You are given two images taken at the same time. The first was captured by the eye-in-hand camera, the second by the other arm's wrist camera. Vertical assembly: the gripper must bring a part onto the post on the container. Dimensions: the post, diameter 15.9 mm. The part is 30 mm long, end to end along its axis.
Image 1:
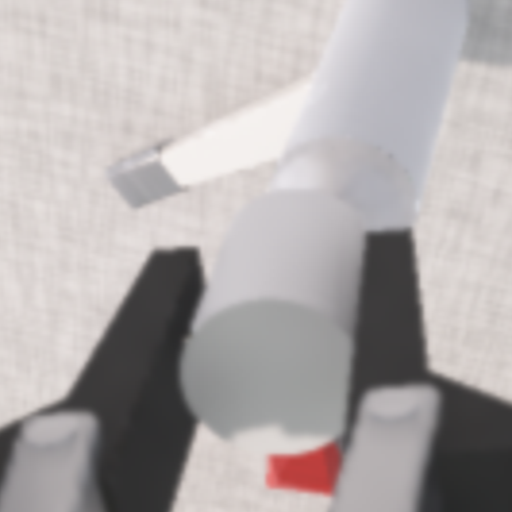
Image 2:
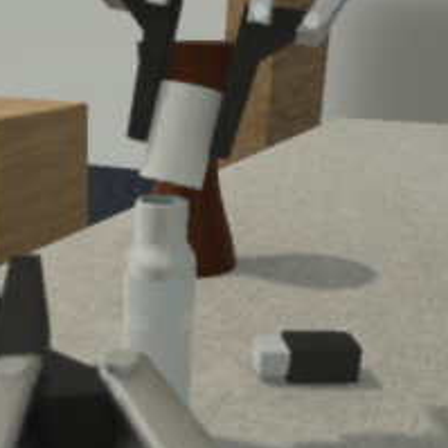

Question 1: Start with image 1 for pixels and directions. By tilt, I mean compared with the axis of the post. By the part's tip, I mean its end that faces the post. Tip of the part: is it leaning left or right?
Left.
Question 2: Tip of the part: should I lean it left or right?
Right.
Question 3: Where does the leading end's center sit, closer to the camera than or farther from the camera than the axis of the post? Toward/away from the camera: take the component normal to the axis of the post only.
Closer
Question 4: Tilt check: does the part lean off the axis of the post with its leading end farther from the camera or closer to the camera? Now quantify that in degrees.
Farther, 15.6°
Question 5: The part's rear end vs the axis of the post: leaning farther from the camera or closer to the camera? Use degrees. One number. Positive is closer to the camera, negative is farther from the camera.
15.6
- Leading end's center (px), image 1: (299, 257)
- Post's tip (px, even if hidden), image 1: (311, 297)
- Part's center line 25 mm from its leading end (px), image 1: (278, 356)
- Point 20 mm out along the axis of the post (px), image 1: (276, 402)
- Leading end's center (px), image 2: (170, 182)
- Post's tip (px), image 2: (162, 200)
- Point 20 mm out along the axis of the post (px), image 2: (164, 134)
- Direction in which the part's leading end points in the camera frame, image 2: [-0.22, 0.96, 0.17]
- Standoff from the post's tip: 0.35 cm
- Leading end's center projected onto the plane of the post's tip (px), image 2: (169, 193)
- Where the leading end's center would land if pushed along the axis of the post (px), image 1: (305, 240)
